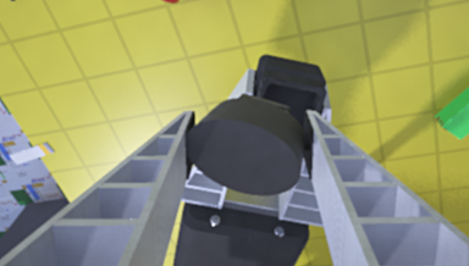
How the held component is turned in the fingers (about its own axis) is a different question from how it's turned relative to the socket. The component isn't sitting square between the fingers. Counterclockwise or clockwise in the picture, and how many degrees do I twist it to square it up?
Counterclockwise, 13°

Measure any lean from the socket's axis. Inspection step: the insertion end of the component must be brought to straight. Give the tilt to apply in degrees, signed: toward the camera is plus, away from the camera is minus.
13°

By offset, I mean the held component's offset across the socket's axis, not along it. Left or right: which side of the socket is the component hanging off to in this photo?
left

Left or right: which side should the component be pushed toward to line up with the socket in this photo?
right

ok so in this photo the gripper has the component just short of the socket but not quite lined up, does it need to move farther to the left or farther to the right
farther to the right

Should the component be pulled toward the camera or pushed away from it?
pushed

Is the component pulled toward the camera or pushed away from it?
pulled

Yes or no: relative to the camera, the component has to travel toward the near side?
No

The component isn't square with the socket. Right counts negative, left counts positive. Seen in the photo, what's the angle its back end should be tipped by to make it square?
-10°

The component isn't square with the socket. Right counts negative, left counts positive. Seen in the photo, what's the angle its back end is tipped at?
10°

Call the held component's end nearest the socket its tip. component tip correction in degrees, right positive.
-10
